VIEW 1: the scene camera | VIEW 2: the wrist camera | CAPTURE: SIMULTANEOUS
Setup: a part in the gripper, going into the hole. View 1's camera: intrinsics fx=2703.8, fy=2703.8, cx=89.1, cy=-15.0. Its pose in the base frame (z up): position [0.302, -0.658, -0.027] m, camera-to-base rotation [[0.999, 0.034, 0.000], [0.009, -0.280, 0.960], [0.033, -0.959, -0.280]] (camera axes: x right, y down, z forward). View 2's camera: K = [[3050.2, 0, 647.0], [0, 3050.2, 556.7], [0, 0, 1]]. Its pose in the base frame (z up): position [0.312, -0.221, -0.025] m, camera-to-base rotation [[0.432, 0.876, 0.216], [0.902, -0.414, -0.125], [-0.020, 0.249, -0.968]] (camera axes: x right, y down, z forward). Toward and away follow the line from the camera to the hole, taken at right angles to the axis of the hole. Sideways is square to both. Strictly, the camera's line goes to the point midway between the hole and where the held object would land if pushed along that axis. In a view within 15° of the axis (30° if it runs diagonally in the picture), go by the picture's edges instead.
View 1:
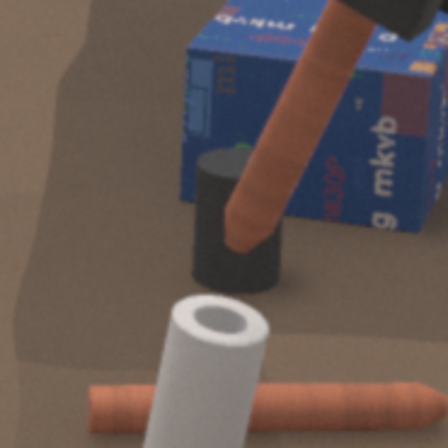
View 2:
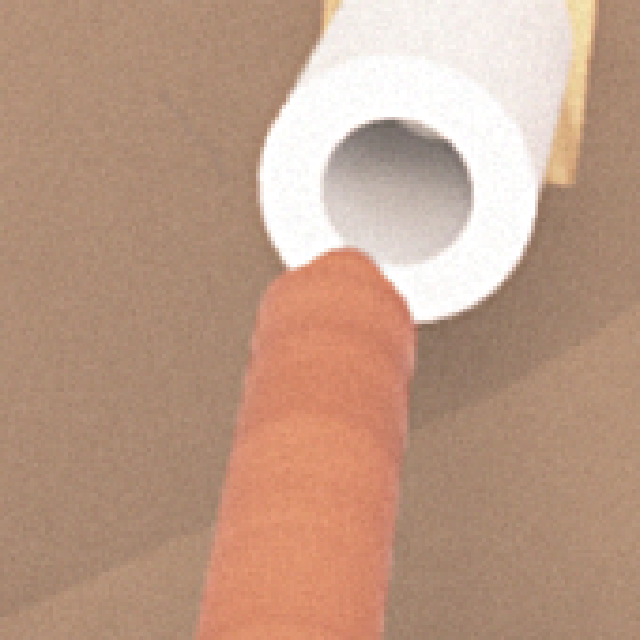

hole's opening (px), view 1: [221, 318]
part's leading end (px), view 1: [236, 244]
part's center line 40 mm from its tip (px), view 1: [339, 40]
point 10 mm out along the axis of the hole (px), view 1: [232, 265]
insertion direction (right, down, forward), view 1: [-0.17, 0.92, 0.36]
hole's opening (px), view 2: [396, 194]
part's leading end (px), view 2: [344, 278]
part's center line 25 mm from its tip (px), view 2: [302, 551]
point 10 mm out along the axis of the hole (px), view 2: [375, 247]
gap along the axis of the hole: 14 mm
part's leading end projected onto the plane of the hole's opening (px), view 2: [376, 199]
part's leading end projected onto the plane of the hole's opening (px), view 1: [219, 322]
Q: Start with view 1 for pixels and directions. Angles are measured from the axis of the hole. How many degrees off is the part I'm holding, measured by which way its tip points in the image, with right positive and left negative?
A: -12.6°
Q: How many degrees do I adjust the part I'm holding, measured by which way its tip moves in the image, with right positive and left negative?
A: 12.6°
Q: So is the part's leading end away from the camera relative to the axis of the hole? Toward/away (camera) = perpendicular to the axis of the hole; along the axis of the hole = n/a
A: no
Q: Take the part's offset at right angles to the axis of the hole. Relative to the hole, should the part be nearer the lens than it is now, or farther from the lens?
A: Farther
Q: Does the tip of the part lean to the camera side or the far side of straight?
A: It leans to the far side, by 1.8°.
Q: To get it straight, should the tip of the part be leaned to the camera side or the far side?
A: Lean it 1.8° to the camera side.
